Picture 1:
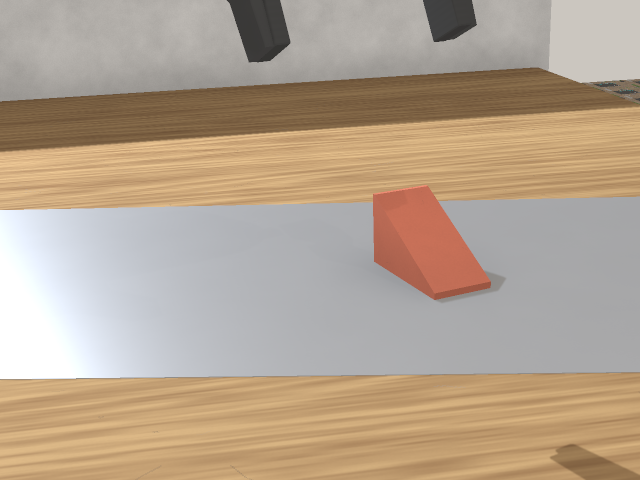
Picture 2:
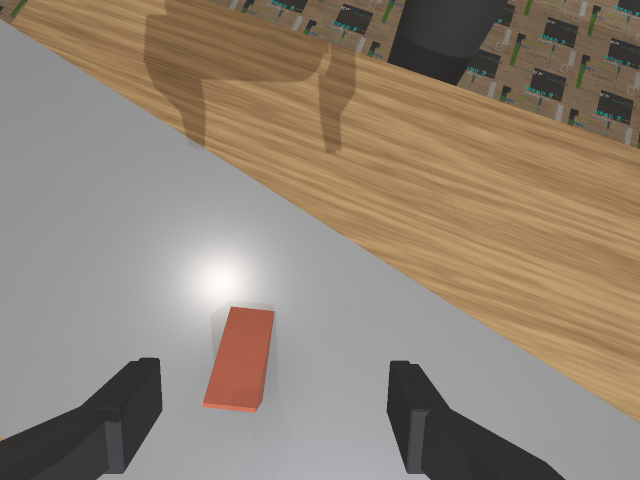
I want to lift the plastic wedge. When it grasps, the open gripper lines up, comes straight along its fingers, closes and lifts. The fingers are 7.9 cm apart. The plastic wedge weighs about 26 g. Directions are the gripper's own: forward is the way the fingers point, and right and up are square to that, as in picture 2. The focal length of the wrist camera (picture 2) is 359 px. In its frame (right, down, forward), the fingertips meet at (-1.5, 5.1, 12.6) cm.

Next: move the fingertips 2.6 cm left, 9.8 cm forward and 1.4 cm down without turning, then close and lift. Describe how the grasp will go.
It's held firmly, and lifts cleanly.

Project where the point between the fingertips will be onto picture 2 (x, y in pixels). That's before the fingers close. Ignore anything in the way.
(248, 315)

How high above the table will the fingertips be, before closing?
1.0 cm

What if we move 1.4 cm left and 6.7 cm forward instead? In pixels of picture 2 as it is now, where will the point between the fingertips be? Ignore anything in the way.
(261, 312)
